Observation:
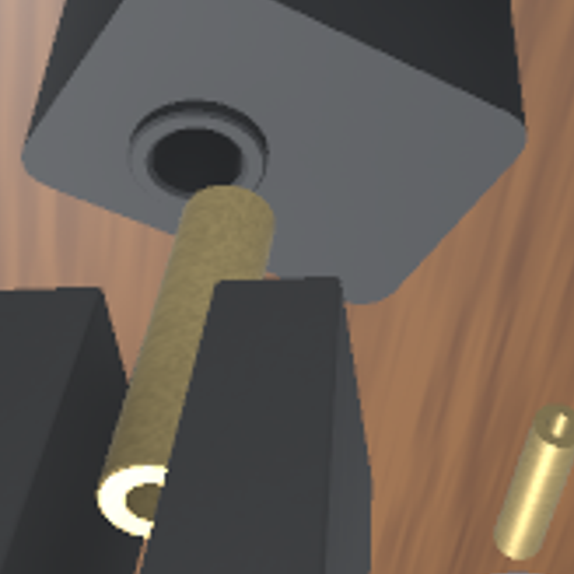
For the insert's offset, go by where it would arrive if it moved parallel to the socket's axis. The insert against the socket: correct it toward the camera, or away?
away
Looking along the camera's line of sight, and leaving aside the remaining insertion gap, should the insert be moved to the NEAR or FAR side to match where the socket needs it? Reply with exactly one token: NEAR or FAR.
FAR
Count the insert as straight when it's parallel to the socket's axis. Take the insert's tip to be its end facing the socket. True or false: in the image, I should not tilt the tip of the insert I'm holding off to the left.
False
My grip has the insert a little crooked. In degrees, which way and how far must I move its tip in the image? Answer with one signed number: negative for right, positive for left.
6°
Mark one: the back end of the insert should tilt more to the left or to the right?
right
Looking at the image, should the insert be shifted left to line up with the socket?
Yes
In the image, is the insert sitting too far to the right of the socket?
Yes
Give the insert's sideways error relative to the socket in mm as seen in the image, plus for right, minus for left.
+3.5 mm
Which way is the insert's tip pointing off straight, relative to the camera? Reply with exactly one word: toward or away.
away
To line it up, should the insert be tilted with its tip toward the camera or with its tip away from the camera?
Tilt it 4° with its tip toward the camera.
